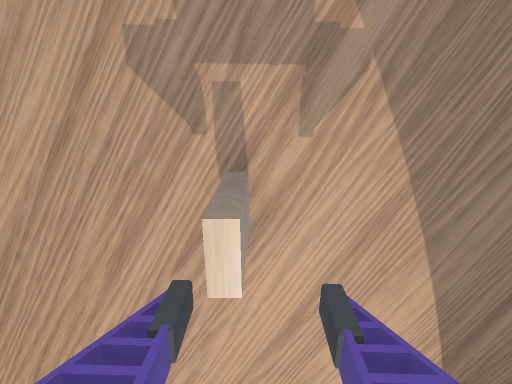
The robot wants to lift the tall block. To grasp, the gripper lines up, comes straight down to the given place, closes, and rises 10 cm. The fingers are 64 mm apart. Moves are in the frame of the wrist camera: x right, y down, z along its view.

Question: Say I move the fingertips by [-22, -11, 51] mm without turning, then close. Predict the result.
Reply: It's held firmly, and lifts cleanly.

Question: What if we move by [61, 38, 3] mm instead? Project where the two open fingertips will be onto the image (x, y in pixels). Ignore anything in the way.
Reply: [312, 366] and [437, 370]

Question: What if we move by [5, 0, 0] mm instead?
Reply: [202, 294] and [329, 297]

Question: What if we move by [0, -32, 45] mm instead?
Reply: [208, 222] and [304, 224]

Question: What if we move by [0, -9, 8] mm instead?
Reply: [196, 273] and [316, 276]

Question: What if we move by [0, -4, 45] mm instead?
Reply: [208, 262] and [303, 265]

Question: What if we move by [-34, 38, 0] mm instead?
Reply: [125, 370] and [251, 374]
